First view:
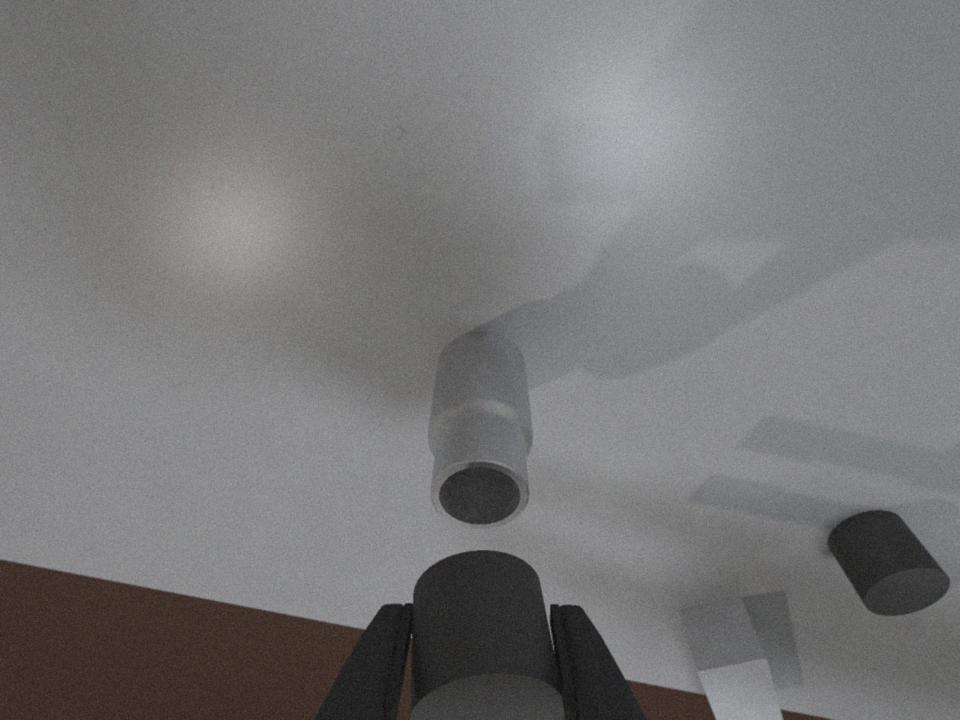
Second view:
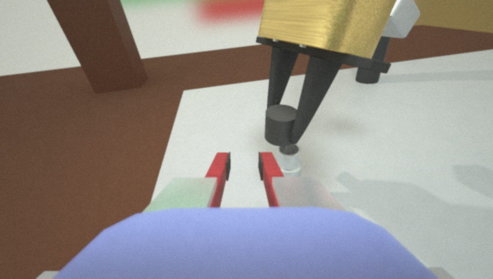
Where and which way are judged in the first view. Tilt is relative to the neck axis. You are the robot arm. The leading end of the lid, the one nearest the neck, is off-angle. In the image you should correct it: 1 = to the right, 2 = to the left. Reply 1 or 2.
1
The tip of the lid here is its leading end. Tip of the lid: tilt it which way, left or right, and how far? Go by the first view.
5° to the right
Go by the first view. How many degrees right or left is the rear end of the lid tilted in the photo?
5° right.
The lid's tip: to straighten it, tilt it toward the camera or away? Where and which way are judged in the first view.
Toward, by 2°.
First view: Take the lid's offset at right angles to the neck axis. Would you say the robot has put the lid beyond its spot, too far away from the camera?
Yes
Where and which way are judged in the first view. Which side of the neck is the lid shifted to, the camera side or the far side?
The far side, 11 mm.
